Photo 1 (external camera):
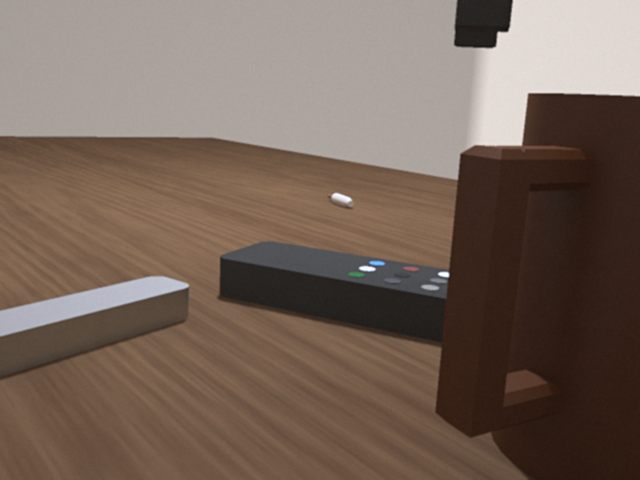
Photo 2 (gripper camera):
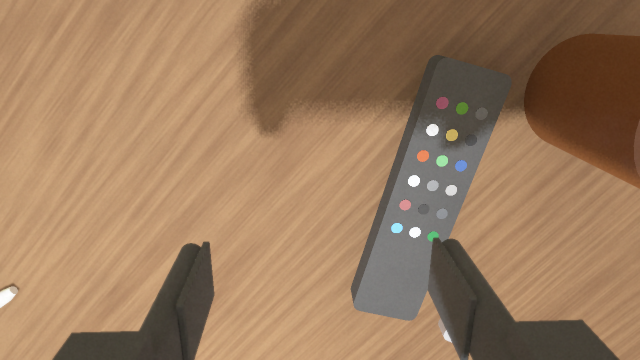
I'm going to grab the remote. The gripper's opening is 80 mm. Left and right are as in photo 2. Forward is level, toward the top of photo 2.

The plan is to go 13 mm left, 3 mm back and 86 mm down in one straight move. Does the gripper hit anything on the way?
No.
